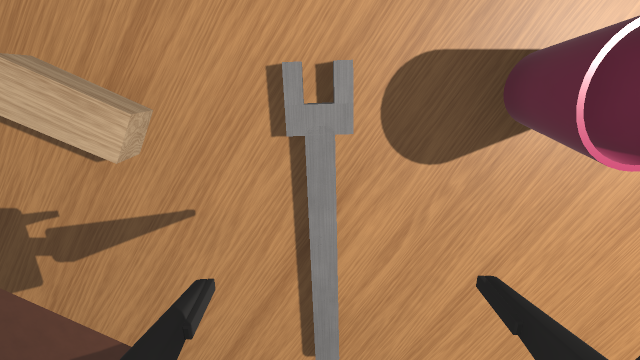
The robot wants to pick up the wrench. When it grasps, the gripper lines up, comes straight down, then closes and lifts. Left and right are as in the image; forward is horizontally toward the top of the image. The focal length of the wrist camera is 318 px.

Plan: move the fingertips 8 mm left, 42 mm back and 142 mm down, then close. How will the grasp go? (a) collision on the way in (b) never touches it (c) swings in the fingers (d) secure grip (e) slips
d

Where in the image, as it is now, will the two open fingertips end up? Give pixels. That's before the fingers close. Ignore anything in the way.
(263, 220) and (374, 219)

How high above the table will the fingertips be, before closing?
6 mm
